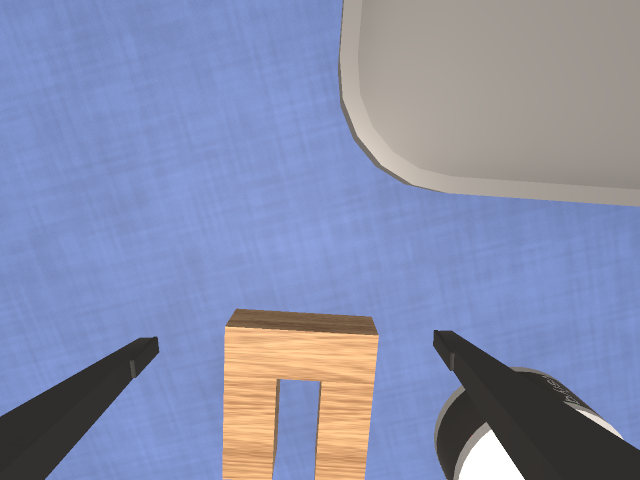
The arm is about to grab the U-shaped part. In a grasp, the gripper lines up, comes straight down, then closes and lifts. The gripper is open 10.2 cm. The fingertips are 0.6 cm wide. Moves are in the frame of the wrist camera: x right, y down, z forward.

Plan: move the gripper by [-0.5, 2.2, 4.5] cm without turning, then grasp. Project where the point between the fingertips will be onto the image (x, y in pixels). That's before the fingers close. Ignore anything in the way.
[292, 358]

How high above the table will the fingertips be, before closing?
1.8 cm

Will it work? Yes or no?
Yes

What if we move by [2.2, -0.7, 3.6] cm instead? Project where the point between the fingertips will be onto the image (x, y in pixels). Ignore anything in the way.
[346, 305]

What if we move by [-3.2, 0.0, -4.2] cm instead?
[157, 389]

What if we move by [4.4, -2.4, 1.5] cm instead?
[404, 272]

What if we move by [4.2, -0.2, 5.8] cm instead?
[381, 306]
